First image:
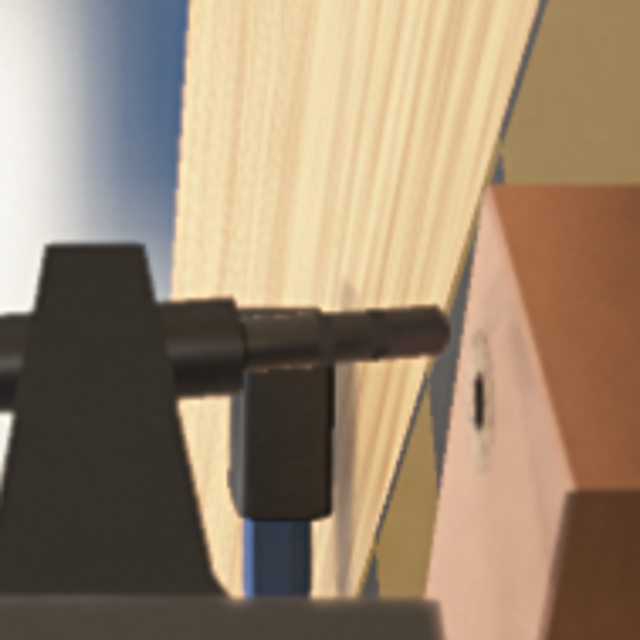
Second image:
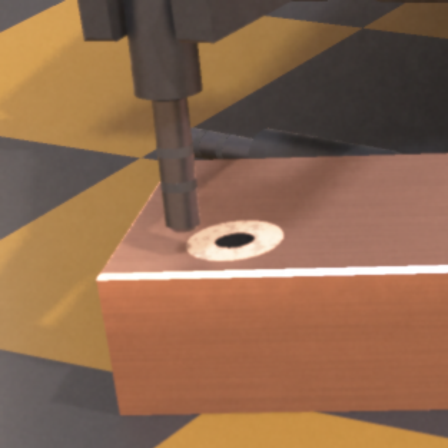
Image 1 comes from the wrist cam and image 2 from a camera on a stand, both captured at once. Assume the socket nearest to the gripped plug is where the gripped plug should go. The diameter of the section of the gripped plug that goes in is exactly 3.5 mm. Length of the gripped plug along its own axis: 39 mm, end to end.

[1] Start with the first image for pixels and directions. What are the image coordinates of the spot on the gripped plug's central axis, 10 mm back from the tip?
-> x=295, y=340
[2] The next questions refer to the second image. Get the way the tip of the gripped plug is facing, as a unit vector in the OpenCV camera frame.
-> [0.04, 0.93, 0.36]
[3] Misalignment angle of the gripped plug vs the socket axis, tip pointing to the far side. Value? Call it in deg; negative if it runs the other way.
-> -6
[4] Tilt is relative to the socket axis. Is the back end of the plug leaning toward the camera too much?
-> No
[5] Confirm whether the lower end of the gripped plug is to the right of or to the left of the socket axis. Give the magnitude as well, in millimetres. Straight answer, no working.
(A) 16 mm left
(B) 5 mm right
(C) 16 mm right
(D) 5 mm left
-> D
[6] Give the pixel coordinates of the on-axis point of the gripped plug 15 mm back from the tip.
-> x=167, y=81
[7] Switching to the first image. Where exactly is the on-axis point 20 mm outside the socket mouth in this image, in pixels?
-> x=178, y=401
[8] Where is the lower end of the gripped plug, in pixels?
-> x=445, y=329
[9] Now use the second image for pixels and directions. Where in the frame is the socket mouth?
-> x=234, y=240
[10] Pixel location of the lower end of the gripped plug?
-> x=183, y=228
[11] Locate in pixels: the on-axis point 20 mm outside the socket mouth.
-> x=206, y=51
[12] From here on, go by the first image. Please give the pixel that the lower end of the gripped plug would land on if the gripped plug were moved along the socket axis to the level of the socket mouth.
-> x=482, y=329
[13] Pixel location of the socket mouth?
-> x=479, y=401
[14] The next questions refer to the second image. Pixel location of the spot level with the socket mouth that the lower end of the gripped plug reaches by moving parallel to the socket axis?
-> x=187, y=251
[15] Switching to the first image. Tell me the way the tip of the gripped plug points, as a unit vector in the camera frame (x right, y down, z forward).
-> [0.99, -0.08, 0.07]
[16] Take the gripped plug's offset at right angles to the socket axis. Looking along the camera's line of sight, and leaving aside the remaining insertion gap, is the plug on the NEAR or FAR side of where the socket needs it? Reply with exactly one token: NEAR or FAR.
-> NEAR
